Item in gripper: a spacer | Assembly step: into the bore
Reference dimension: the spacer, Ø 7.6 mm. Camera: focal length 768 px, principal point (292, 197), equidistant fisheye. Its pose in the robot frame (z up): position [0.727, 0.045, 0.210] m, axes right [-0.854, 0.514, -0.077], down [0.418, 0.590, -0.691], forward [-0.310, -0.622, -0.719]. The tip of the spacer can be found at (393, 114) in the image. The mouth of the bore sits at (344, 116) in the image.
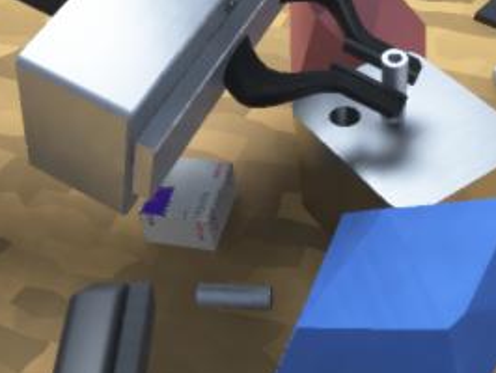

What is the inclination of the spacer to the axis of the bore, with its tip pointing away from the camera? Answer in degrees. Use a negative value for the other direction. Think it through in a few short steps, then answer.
If it were straight, the spacer would be seen about 50° from end-on
It's seen about 44° from end-on
Its back end leans 50 - 44 = 6° closer to the camera, so its tip points farther from the camera
Answer: 6
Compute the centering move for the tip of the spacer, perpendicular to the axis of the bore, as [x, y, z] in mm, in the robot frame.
[10.9, -9.8, 0.0]
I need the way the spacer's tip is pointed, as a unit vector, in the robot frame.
[-0.05, -0.10, -0.99]
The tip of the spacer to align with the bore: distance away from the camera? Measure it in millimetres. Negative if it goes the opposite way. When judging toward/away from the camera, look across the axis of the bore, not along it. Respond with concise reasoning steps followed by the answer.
Tip at (393, 114), bore at (344, 116)
Gap along the axis ≈ 2.3 mm
Pushed straight in, it lands at (392, 119)
Its miss has a component of 4.0 px closer to the camera
Scale that way ≈ 2.13 px/mm
Offset = 4.0 / 2.13 = 1.9 mm
Answer: 1.9
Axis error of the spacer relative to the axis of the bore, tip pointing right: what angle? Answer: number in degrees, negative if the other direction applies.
-1
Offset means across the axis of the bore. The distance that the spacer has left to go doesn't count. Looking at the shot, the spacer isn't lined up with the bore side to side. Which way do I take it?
Left
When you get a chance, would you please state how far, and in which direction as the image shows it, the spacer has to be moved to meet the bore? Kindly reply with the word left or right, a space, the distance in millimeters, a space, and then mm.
left 14.6 mm
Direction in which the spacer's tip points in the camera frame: [0.07, 0.61, 0.79]
